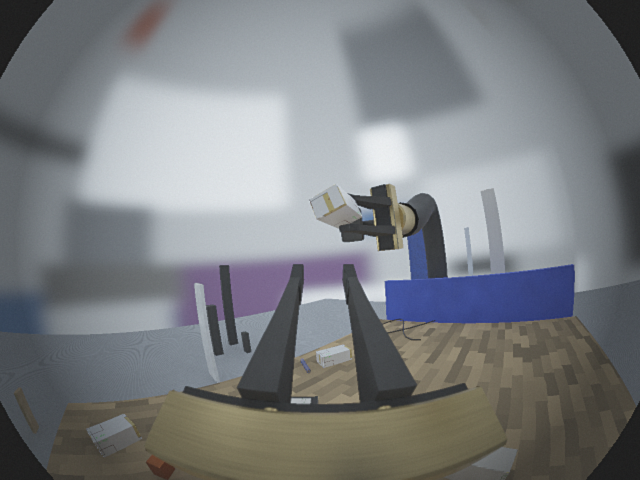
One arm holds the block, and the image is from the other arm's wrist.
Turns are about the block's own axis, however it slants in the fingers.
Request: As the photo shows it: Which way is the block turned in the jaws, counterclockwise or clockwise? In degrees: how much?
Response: Counterclockwise, 19°
